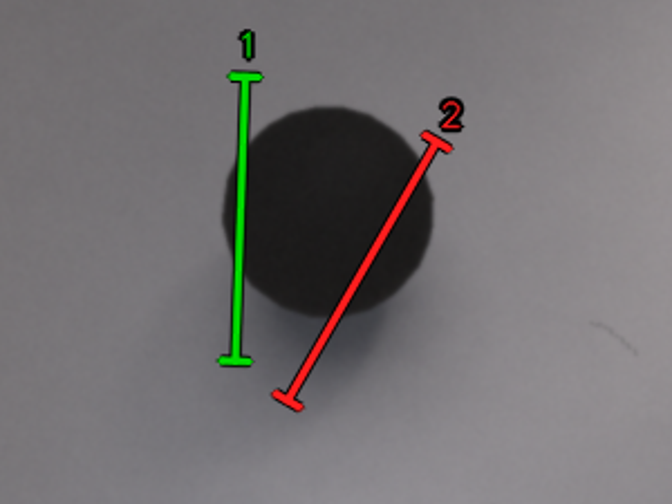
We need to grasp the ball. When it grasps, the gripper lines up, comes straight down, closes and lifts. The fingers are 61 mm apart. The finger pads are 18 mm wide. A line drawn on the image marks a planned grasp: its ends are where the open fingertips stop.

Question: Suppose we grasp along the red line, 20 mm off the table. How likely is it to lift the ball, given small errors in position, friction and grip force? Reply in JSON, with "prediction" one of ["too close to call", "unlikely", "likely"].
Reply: {"prediction": "likely"}
